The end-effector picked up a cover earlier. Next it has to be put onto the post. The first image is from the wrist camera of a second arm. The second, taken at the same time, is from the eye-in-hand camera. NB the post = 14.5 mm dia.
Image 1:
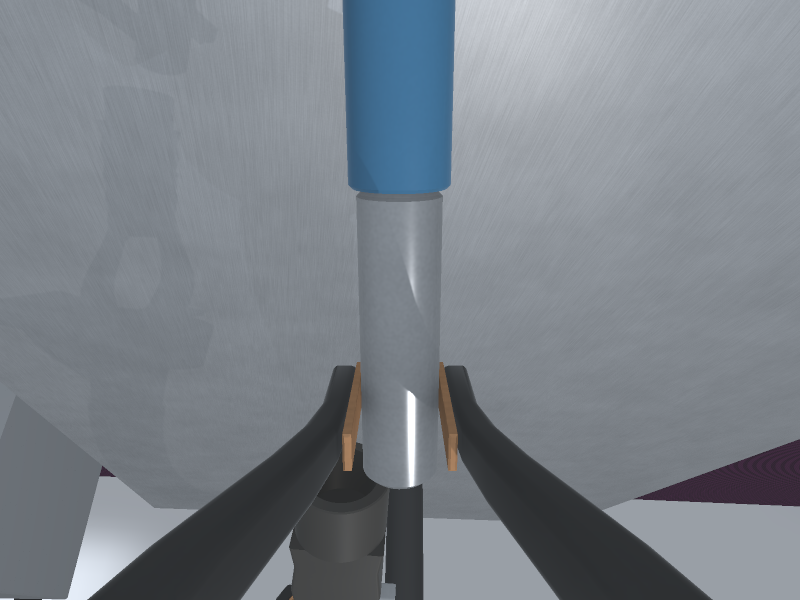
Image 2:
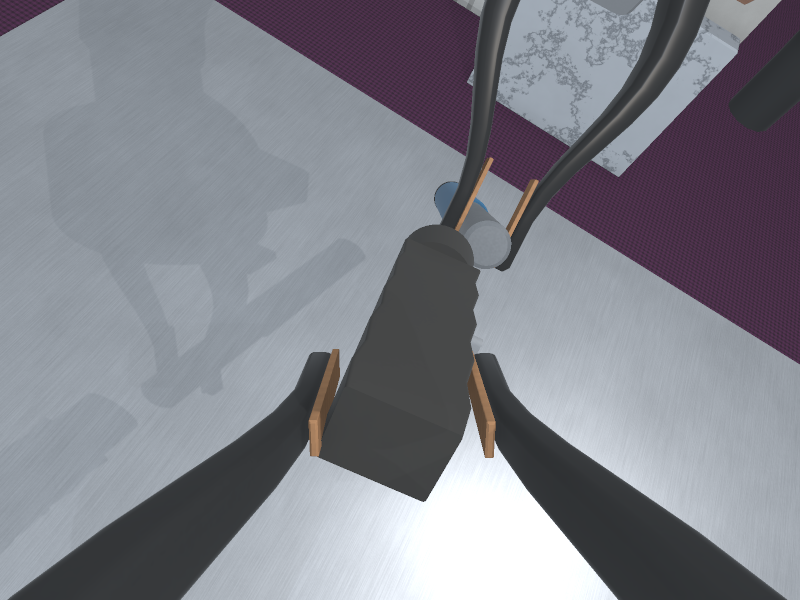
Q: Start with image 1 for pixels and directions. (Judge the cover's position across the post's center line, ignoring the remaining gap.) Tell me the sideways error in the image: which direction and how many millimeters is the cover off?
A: Left, 12 mm
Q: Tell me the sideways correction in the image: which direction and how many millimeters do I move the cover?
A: Right, 12 mm
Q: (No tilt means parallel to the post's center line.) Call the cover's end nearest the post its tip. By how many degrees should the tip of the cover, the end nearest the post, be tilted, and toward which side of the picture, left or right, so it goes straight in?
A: 3° to the left
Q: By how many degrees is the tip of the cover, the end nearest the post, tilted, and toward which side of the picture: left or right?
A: 3° to the right
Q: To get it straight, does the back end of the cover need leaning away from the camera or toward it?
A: Toward the camera
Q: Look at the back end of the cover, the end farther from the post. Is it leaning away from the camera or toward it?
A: Away
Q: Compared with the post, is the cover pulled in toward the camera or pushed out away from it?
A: Pushed out
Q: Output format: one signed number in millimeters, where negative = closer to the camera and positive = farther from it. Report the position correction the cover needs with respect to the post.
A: -10
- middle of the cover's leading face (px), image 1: x=342, y=474
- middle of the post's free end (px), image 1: x=400, y=470
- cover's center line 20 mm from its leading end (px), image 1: x=340, y=535
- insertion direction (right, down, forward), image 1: [0.00, -0.95, -0.31]
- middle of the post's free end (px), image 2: x=487, y=245
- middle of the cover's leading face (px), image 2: x=436, y=259
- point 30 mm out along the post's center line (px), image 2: x=504, y=268
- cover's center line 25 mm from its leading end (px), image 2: x=427, y=295
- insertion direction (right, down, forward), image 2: [0.01, -0.27, 0.96]
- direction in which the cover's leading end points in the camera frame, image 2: [0.15, -0.41, 0.90]
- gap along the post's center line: 7 mm
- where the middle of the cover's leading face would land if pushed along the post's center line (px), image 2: x=435, y=255
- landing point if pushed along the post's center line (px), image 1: x=341, y=445
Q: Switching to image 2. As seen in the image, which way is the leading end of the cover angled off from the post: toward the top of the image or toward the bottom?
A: top
